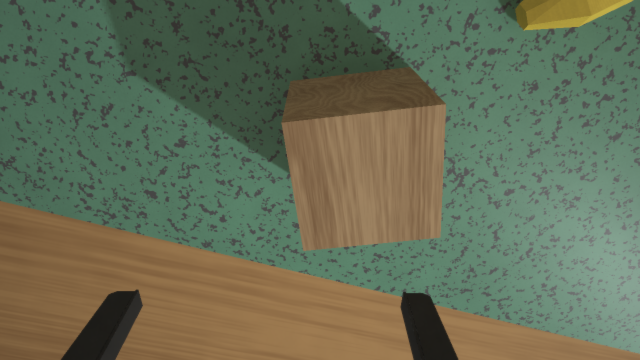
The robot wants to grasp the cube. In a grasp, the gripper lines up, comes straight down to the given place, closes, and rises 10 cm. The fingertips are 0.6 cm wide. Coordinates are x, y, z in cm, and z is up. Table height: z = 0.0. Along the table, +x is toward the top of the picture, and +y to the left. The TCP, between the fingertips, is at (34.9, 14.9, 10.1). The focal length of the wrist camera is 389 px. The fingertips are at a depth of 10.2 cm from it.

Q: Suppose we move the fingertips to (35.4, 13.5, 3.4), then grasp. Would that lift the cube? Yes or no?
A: No

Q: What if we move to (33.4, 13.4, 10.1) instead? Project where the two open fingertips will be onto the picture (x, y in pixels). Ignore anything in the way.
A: (204, 335) and (447, 337)

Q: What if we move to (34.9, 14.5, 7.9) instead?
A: (181, 242) and (400, 245)

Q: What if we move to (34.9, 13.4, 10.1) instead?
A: (196, 297) and (456, 299)
